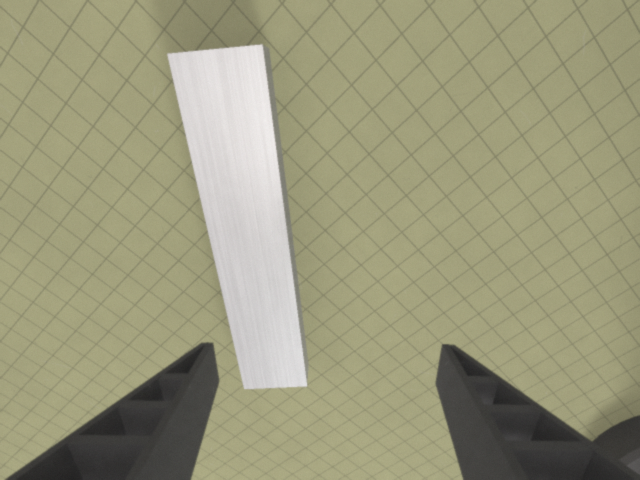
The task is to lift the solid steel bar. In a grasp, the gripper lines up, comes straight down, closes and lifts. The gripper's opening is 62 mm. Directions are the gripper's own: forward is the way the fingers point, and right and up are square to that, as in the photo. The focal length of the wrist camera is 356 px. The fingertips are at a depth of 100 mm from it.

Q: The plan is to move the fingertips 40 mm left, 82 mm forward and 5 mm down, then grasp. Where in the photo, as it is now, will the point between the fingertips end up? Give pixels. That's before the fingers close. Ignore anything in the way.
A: (245, 250)

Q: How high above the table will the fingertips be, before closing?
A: 7 mm

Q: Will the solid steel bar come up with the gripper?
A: Yes
